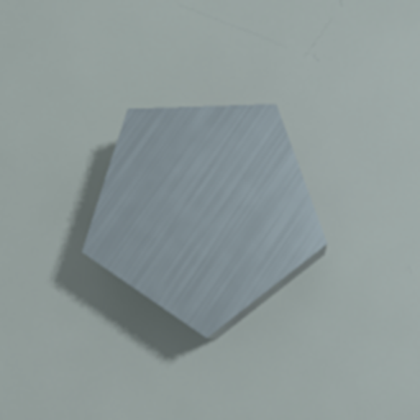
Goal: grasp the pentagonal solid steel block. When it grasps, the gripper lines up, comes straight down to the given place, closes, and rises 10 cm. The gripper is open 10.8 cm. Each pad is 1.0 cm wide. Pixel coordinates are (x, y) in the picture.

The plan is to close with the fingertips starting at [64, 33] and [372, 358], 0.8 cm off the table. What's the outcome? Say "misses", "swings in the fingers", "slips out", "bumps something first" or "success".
success
